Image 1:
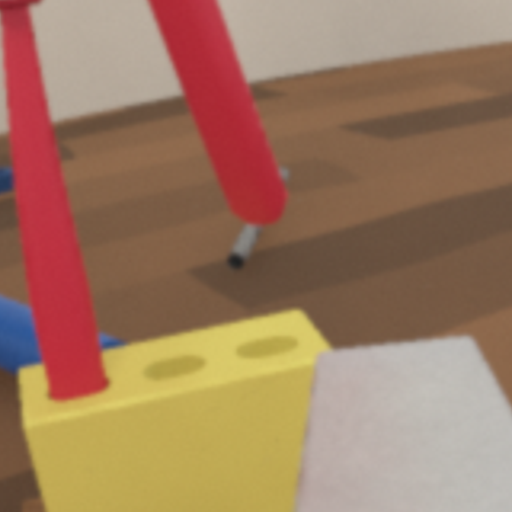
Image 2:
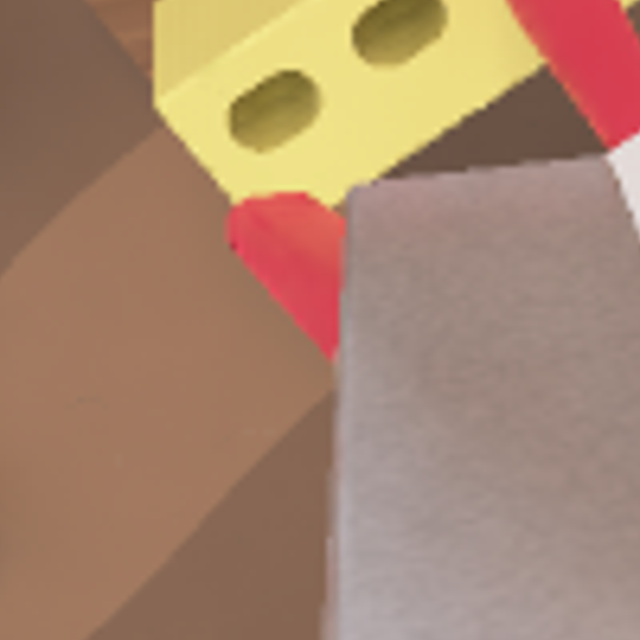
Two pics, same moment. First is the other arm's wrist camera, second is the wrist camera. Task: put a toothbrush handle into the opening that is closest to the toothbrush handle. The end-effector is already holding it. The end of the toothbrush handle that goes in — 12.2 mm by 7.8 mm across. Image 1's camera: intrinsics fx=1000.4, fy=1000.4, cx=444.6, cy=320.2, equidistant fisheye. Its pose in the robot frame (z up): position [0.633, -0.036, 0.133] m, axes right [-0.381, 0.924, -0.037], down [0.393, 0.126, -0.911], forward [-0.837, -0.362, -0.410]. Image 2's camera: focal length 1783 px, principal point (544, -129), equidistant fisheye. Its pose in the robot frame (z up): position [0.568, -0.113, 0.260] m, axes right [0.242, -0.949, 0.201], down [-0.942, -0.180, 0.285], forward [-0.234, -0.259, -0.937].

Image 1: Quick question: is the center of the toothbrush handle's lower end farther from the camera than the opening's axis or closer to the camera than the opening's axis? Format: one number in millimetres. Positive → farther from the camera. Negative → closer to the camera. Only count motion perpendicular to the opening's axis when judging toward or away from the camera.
+0.6
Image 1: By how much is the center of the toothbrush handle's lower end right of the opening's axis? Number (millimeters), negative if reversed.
+2.6
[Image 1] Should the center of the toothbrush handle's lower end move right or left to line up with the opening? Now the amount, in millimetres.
2.6 mm left
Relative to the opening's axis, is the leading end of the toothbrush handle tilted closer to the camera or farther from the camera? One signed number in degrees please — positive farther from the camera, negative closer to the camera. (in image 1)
+14
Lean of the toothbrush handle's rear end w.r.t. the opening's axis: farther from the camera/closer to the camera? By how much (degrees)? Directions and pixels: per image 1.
14° closer
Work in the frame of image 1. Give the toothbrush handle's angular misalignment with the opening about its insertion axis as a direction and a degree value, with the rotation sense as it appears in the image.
clockwise 33 deg
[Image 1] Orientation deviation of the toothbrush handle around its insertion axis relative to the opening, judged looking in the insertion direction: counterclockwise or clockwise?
clockwise
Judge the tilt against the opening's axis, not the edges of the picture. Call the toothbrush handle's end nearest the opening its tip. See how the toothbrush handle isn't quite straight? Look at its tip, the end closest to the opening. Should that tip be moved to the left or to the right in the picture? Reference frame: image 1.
Left
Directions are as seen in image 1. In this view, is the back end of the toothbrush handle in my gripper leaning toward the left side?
Yes
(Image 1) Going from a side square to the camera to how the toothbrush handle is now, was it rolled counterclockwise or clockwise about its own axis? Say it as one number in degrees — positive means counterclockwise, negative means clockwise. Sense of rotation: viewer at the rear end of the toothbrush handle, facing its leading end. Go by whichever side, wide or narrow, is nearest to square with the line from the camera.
-27
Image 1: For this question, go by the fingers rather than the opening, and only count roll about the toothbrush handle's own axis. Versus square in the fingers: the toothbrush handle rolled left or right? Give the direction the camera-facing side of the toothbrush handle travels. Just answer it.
left
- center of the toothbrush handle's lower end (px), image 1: (265, 218)
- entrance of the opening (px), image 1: (267, 347)
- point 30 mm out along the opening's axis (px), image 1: (251, 210)
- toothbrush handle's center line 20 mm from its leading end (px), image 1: (232, 133)
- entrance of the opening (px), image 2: (274, 111)
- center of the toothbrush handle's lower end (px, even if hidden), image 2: (271, 220)
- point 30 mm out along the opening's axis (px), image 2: (290, 216)
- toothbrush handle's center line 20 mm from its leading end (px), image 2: (304, 251)
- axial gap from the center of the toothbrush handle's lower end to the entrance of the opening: 27.9 mm
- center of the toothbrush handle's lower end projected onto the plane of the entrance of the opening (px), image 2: (258, 122)
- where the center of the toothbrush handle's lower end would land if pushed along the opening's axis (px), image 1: (279, 344)
